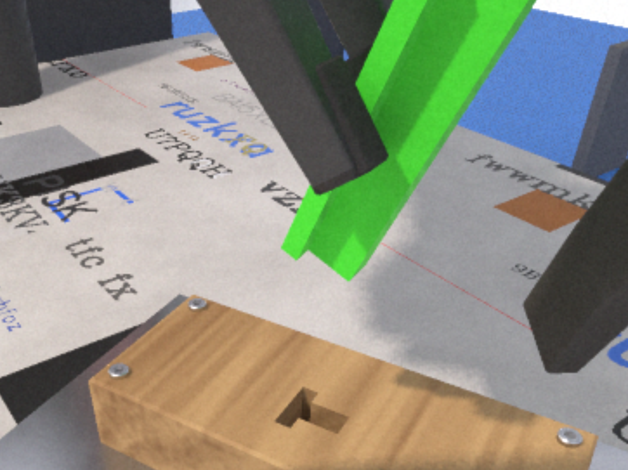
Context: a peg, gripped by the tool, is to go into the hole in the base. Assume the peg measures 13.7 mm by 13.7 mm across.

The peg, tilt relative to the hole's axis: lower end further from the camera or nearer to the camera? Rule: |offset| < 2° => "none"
further
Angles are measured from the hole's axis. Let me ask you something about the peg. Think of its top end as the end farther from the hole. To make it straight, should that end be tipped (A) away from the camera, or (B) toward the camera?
A
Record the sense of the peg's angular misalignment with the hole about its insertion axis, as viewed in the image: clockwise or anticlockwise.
clockwise
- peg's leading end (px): [329, 251]
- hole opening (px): [315, 414]
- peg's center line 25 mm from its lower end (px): [383, 153]
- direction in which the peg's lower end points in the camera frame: [-0.23, 0.48, 0.85]
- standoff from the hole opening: 43 mm
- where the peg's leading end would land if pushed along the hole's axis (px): [315, 414]
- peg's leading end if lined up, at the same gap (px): [329, 251]
